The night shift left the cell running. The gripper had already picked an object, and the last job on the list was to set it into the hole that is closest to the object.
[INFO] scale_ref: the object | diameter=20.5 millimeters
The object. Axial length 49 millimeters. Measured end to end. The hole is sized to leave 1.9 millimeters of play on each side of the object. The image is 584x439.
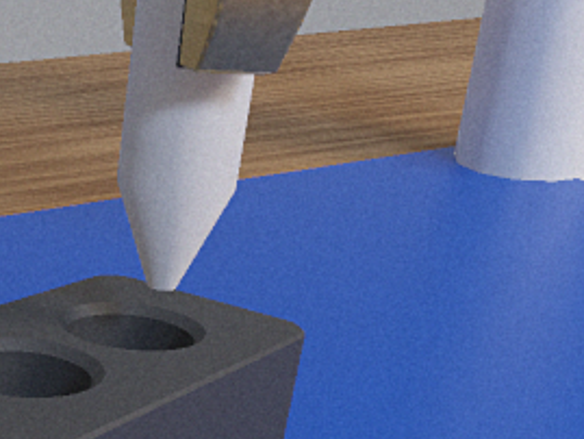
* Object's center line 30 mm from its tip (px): (185, 113)
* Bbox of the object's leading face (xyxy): [147, 282, 175, 290]
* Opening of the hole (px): (131, 325)
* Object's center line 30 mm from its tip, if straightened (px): (185, 113)
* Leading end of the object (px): (161, 286)
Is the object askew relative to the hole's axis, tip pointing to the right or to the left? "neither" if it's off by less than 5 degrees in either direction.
neither
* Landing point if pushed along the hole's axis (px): (154, 334)
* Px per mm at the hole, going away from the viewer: 1.7
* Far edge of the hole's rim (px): (134, 306)
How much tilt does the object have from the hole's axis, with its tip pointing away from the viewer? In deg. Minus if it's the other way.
0.0
